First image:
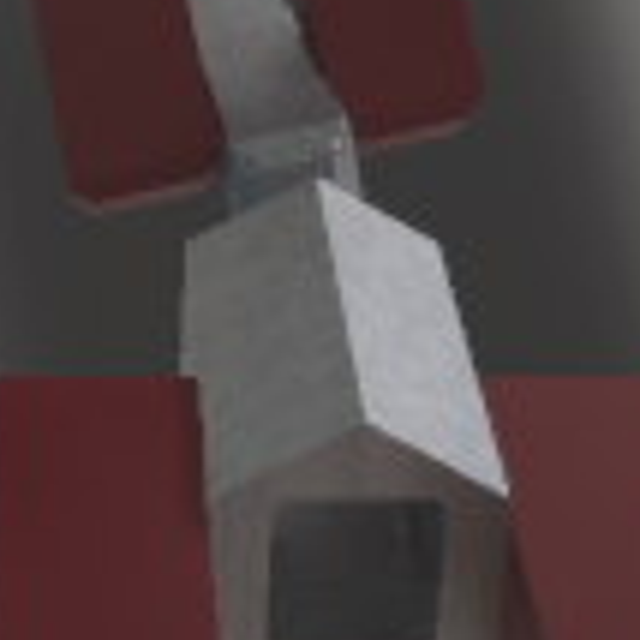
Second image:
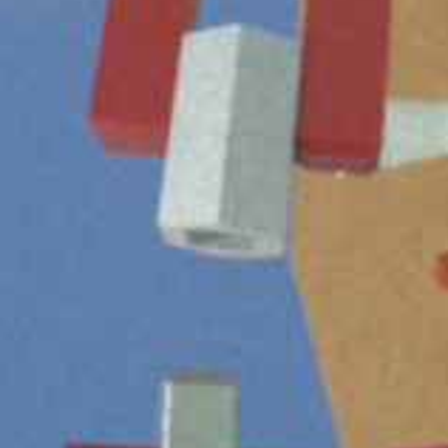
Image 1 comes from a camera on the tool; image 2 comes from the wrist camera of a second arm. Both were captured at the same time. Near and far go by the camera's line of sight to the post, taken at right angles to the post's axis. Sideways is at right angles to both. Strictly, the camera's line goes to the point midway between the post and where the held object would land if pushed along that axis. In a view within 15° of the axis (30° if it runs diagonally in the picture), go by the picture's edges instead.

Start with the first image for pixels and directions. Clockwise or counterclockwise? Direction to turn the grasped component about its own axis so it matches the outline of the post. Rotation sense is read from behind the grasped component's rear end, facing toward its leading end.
Counterclockwise
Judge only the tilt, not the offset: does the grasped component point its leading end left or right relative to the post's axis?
Right
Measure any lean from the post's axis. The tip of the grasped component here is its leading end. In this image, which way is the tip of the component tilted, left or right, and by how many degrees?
Right, 6.1 degrees
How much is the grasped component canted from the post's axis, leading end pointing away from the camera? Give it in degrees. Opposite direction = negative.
-4.9
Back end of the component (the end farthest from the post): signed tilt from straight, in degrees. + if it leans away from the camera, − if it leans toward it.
4.9°
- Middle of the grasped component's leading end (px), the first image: (307, 306)
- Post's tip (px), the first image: (302, 198)
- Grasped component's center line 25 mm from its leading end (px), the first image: (348, 536)
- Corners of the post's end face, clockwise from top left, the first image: (242, 161), (343, 138), (360, 235), (260, 258)
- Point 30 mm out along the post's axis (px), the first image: (378, 378)
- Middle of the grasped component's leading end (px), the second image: (222, 241)
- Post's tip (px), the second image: (199, 369)
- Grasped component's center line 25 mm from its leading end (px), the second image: (241, 74)
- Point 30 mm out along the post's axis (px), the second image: (208, 148)
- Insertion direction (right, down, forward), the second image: [-0.05, 0.95, -0.30]
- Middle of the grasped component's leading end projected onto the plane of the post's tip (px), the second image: (217, 370)
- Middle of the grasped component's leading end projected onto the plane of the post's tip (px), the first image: (270, 210)
